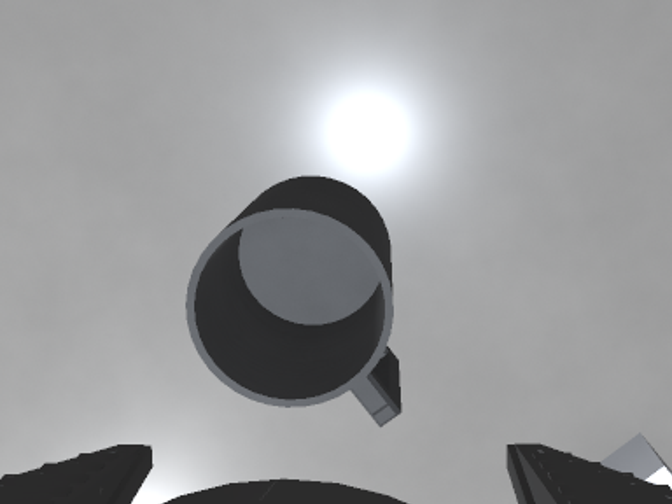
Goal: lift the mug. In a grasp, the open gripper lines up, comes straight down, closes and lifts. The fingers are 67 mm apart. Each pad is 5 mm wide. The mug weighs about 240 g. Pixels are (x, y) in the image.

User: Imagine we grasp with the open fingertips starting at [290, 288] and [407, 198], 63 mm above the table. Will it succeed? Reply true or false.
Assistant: true
